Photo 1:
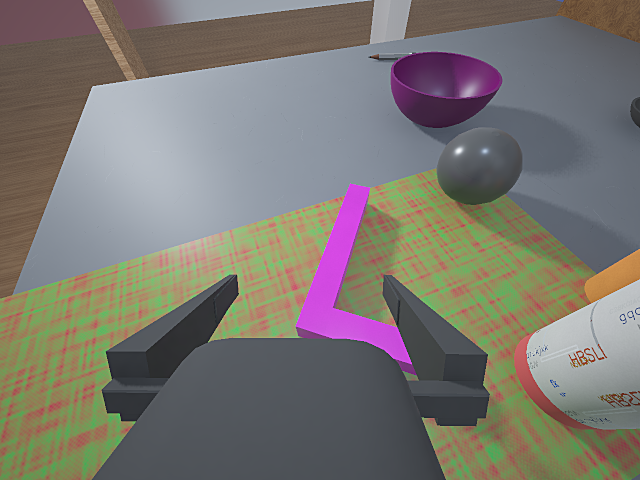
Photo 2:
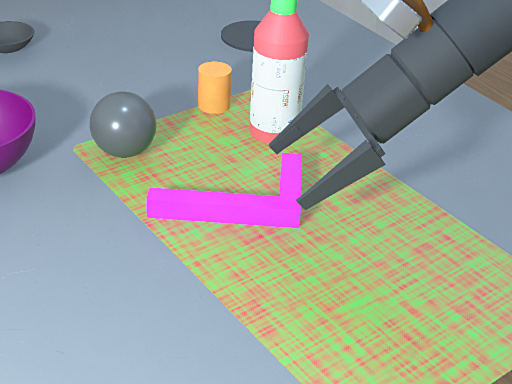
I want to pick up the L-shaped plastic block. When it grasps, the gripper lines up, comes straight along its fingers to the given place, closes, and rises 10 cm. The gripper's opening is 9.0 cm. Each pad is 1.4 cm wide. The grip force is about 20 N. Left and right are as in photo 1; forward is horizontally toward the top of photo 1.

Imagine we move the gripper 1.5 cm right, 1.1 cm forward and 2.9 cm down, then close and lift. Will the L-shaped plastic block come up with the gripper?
No.

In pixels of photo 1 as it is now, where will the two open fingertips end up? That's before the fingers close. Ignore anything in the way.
[272, 288] and [395, 288]

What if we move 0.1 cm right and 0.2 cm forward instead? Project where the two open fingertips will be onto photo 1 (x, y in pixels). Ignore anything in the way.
[239, 281] and [383, 281]

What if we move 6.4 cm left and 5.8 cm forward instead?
[167, 216] and [286, 215]
